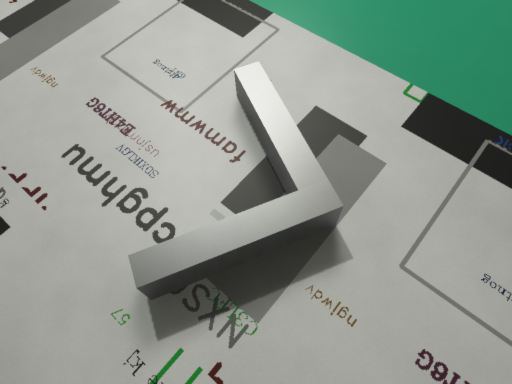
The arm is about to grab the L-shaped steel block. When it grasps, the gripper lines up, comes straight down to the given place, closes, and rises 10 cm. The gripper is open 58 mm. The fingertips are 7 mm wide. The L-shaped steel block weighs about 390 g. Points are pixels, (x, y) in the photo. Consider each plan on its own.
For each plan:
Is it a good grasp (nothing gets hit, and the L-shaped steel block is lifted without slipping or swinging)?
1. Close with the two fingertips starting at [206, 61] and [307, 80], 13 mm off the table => No.
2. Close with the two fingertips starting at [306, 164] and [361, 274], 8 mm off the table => No.
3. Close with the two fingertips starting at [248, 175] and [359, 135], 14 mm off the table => Yes.
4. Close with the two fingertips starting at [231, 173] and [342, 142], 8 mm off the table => Yes.
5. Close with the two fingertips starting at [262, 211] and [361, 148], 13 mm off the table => No.
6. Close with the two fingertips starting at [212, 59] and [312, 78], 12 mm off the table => No.
